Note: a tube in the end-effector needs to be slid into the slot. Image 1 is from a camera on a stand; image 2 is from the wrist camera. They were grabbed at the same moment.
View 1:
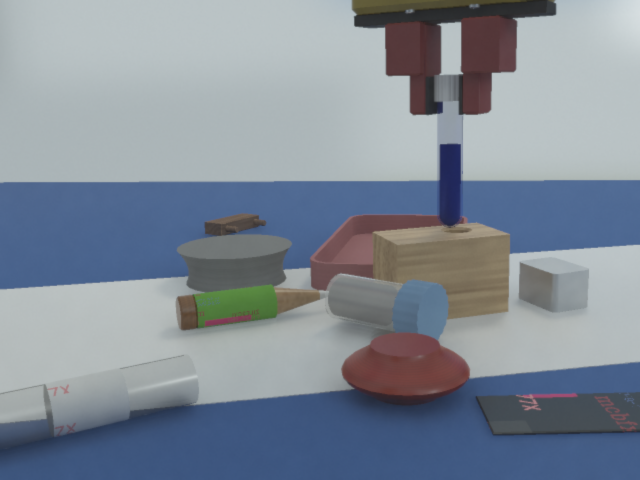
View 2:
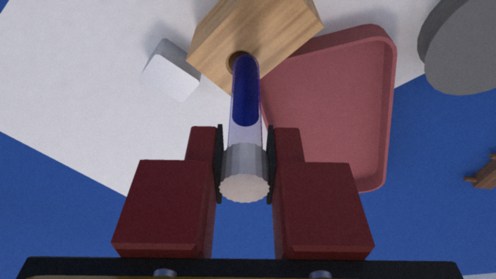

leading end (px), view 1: (449, 227)
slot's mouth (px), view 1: (456, 229)
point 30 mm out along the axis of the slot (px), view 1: (456, 175)
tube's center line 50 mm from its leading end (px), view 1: (450, 135)
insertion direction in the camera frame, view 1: [0.03, 0.98, 0.21]
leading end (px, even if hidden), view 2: (246, 61)
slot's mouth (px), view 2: (241, 64)
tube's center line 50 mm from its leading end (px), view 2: (245, 124)
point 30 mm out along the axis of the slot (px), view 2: (239, 97)
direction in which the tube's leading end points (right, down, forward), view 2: [0.00, -0.71, 0.70]
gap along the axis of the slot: 2 mm
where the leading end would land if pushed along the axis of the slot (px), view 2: (246, 59)
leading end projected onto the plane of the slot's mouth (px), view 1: (449, 230)

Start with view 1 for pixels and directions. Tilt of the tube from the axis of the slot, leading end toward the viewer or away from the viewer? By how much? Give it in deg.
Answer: 0.0°

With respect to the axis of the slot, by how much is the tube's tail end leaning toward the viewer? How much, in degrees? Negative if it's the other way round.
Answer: 0.0

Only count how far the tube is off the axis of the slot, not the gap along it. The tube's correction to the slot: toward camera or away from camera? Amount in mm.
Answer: Away from camera, 2 mm.

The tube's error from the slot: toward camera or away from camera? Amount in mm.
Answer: Toward camera, 2 mm.

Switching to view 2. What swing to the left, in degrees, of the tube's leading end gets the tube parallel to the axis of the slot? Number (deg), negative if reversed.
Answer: 0.0

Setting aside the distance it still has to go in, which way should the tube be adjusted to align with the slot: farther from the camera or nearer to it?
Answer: Farther

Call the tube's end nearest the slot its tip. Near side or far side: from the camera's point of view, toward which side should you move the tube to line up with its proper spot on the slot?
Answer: Far side
